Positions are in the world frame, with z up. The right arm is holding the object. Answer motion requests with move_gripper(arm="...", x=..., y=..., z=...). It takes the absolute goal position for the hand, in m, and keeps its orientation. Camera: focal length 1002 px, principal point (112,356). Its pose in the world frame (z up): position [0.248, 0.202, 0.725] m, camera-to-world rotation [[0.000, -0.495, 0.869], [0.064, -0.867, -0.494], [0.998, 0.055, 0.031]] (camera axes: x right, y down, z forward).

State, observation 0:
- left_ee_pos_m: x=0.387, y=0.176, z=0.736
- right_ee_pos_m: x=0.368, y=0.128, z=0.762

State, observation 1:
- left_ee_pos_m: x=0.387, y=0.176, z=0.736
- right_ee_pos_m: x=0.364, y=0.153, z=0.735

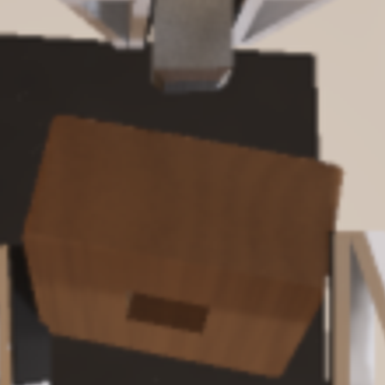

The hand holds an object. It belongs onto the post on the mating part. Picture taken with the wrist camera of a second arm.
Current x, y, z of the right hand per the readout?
x=0.364, y=0.153, z=0.735
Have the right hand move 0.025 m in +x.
move_gripper(arm="right", x=0.389, y=0.153, z=0.735)
